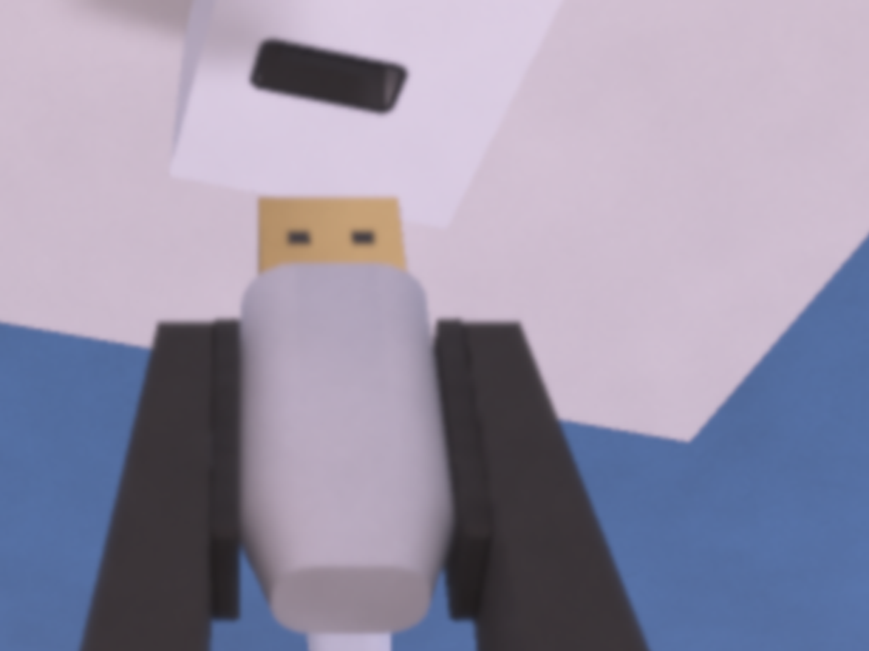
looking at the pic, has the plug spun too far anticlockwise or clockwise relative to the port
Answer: anticlockwise

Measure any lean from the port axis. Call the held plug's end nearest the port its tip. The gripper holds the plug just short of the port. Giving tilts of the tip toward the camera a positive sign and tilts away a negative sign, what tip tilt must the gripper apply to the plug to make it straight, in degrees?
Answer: +10°

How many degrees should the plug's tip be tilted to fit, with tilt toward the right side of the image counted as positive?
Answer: 3°

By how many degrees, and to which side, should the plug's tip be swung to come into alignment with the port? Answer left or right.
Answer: 3 degrees, right
